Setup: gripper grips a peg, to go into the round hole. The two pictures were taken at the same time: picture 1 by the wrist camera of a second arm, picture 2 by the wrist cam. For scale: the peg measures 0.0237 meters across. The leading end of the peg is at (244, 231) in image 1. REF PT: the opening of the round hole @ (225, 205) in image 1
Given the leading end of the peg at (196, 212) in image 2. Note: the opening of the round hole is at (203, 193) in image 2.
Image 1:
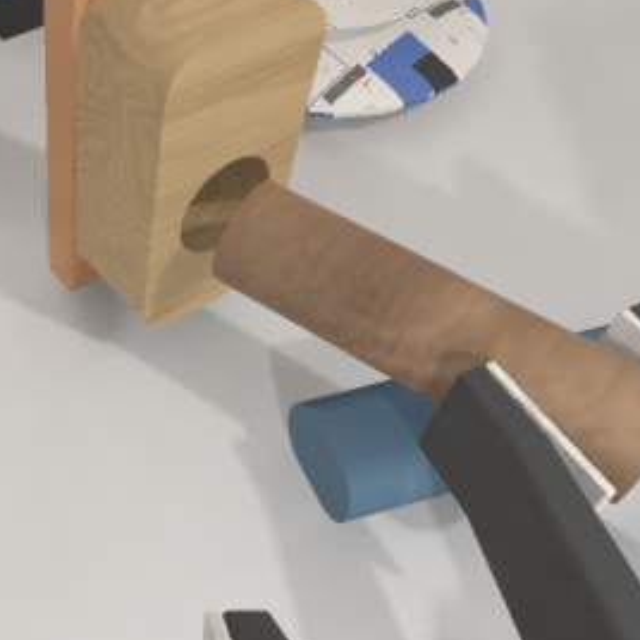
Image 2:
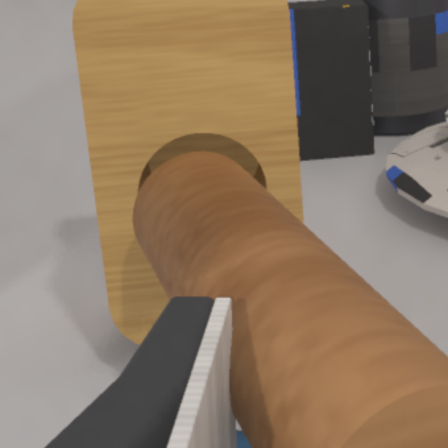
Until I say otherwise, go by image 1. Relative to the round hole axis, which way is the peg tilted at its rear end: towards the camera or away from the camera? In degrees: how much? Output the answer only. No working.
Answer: away, 10°

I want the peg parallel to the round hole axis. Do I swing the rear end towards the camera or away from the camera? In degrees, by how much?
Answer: towards, 10°

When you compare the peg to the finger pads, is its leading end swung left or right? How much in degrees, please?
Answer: left, 25°

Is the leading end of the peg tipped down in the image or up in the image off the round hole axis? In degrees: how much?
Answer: down, 12°

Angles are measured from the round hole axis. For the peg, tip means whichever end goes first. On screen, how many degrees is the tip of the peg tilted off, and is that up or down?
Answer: 12°, down
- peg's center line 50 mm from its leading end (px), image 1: (461, 347)
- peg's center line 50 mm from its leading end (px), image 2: (290, 330)
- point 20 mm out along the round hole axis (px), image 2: (202, 233)
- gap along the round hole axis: 8 mm
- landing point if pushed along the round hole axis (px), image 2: (197, 197)
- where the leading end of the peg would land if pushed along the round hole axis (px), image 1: (220, 209)

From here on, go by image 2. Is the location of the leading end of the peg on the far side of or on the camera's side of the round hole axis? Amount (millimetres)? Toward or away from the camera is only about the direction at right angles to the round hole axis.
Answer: far side, 1 mm
